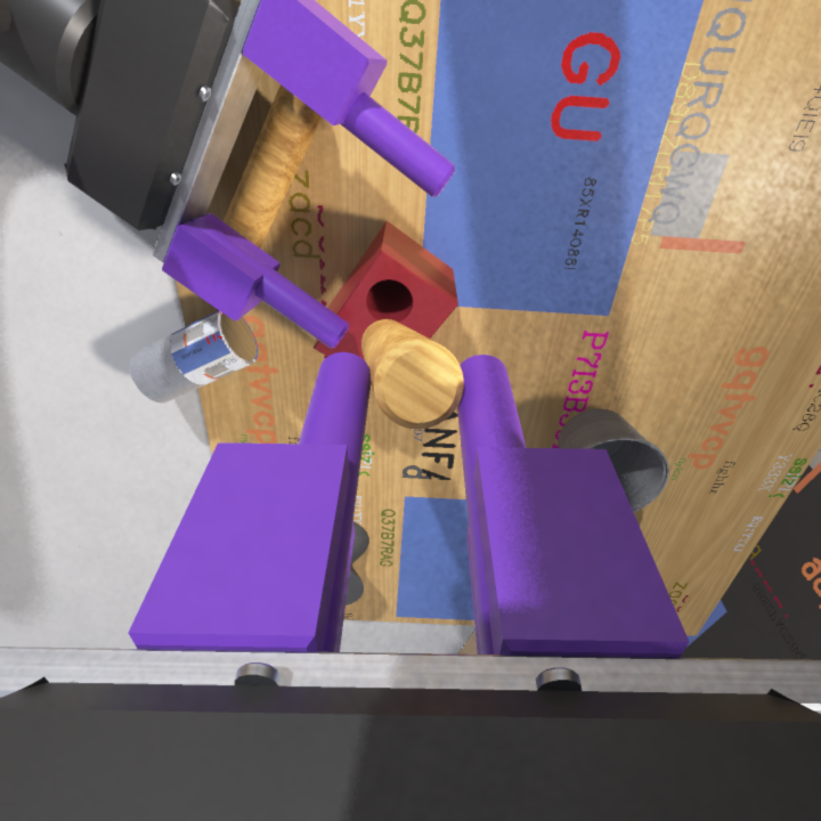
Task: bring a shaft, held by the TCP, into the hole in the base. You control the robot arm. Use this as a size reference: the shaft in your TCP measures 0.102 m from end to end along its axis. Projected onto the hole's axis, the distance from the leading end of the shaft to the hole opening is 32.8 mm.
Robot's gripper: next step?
Tilt the shaft's back end 5° to the left and 23° further from the camera, pivoting on its leading end. Move the shaft 1 mm to the left and 4 mm nearer to the camera. Then guide it straight in.

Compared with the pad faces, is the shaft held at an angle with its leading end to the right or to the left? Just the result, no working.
left
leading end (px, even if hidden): (386, 344)
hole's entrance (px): (389, 302)
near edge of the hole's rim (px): (392, 279)
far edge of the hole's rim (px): (387, 323)
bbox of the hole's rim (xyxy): [366, 279, 413, 323]
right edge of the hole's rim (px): (412, 305)
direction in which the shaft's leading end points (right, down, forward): [-0.12, -0.21, 0.97]
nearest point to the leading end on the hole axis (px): (385, 334)
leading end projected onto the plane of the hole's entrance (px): (389, 311)
